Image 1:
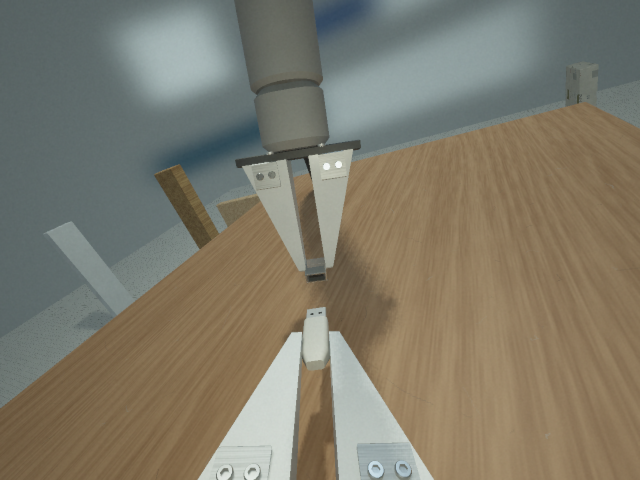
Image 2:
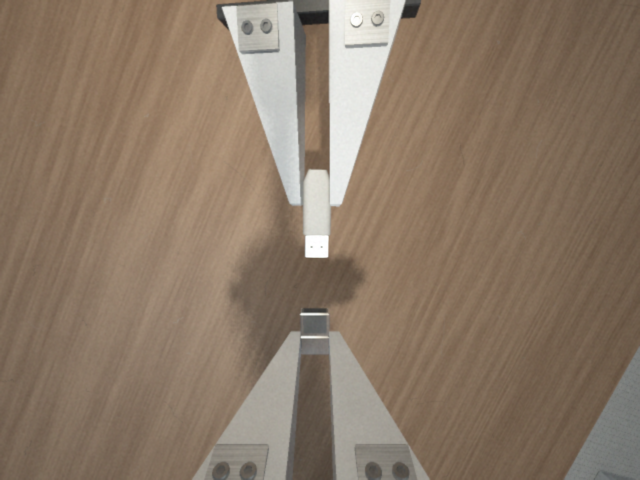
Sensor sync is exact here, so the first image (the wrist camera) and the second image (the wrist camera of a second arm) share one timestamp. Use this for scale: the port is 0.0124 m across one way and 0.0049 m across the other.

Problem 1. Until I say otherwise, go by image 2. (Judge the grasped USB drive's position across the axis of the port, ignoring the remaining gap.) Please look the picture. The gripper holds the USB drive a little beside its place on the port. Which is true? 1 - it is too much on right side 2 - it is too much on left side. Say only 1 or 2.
1
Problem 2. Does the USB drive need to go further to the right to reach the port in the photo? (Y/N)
N
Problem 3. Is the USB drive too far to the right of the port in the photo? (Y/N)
Y
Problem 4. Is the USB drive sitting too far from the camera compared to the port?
Yes
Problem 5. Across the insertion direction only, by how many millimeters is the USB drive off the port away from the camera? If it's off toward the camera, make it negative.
+7.8 mm
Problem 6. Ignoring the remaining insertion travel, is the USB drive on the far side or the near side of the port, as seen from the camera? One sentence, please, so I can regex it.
It is on the far side.
